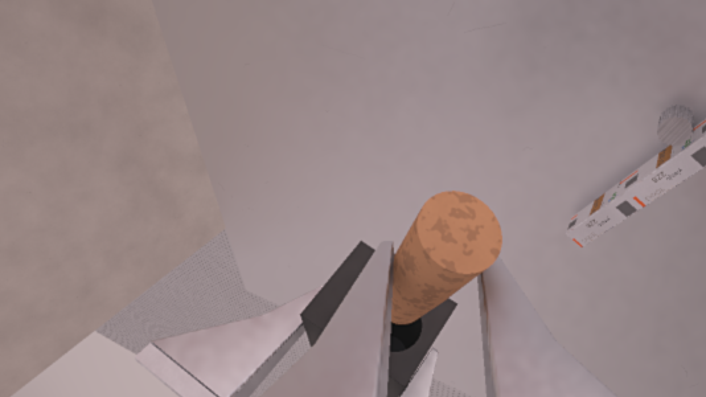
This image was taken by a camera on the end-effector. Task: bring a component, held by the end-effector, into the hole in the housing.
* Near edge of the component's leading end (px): (394, 322)
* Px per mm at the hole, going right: 3.4

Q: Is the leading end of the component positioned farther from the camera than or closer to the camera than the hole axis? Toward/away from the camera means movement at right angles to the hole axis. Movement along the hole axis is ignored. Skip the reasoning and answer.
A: Farther

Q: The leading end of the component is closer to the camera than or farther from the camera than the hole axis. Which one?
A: Farther
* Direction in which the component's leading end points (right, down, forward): [-0.31, 0.41, 0.86]
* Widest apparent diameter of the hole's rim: 54 px
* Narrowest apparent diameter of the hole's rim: 53 px
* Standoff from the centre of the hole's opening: 17.9 mm
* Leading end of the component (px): (401, 299)

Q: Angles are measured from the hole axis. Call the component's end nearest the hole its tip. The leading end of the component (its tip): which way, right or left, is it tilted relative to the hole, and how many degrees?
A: Left, 9°
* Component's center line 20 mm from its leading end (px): (423, 273)
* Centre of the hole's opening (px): (395, 324)
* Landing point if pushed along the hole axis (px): (395, 318)
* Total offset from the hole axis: 1.8 mm
